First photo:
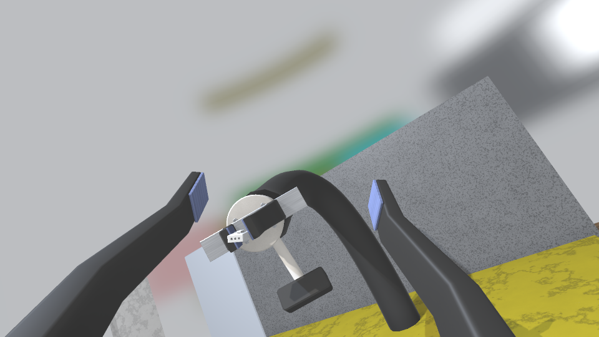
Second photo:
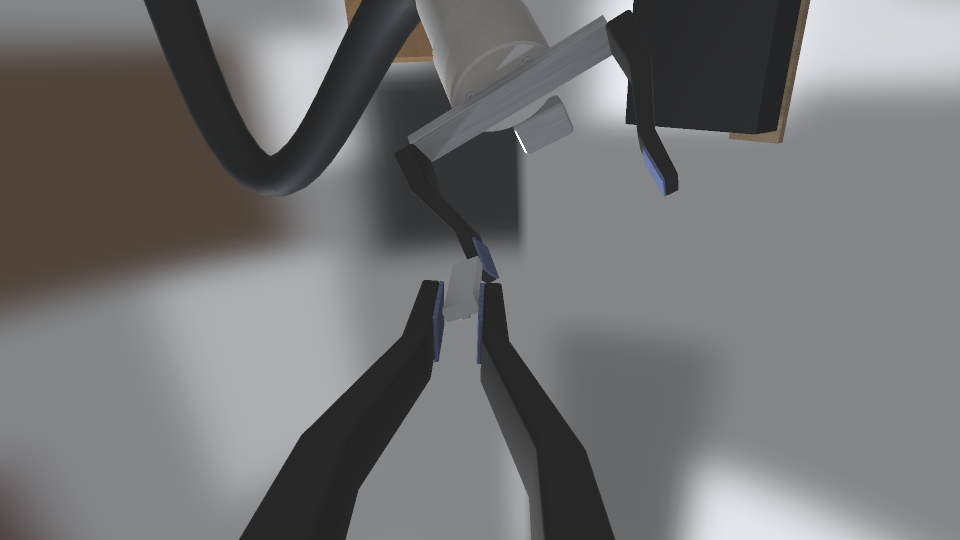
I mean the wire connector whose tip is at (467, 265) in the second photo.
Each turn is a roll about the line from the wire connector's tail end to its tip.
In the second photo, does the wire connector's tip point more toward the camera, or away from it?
away
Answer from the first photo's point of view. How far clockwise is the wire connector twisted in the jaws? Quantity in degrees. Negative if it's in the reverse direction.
25
